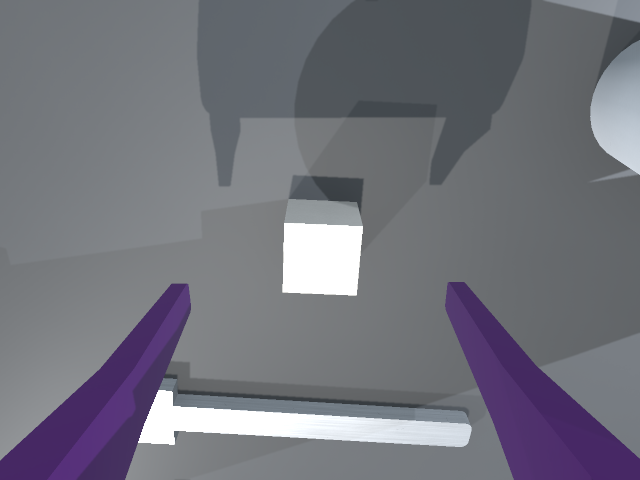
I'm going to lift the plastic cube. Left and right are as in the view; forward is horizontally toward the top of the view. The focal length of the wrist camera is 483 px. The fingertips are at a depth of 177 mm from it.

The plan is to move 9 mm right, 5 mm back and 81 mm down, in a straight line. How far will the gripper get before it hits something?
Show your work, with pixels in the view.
Path of the gripper's tip: (318, 295) to (335, 228)
Height above the table: 73 mm to -8 mm
After 74 mm, a finger hits the table at (435, 224).
Answer: About 74 mm

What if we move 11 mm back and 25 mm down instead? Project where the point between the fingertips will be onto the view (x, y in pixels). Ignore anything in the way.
(318, 288)

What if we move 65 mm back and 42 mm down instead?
(318, 369)

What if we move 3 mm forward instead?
(318, 288)

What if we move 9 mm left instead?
(292, 295)

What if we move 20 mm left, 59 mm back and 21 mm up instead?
(266, 462)

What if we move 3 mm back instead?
(318, 302)

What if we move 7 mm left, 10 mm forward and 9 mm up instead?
(298, 282)

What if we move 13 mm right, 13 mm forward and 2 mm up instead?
(355, 263)
